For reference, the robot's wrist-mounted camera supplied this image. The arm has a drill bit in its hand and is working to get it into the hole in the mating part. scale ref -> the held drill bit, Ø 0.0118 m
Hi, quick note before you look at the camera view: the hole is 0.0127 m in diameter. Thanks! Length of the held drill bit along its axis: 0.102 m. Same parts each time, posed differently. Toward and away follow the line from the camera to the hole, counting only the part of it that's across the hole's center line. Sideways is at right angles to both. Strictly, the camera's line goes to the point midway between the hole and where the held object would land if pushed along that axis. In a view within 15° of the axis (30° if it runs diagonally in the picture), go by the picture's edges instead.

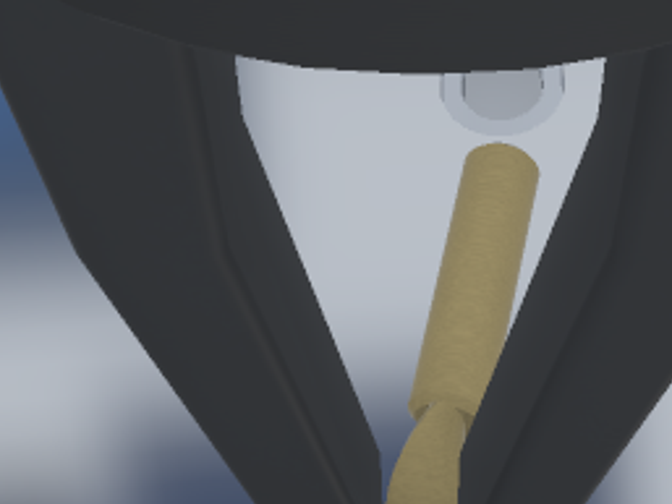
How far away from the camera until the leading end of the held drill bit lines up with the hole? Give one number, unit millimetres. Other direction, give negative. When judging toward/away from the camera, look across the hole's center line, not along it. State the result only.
-5.1
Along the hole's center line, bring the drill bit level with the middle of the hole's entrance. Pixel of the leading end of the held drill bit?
[500, 114]

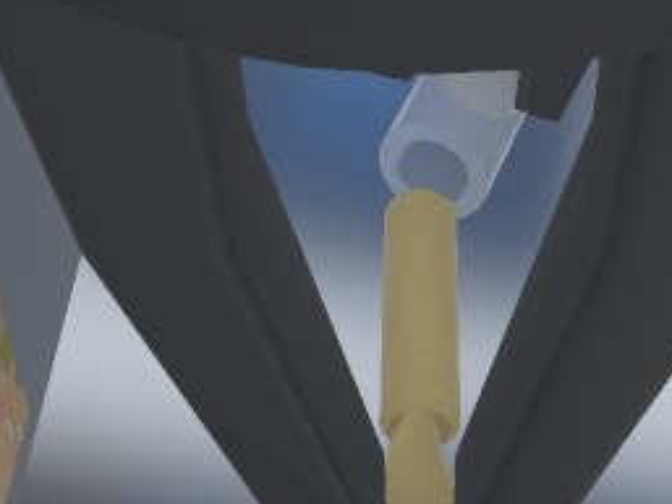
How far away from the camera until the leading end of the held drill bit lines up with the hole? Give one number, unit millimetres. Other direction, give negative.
-1.4
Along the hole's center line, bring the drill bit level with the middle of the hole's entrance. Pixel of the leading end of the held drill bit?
[436, 182]
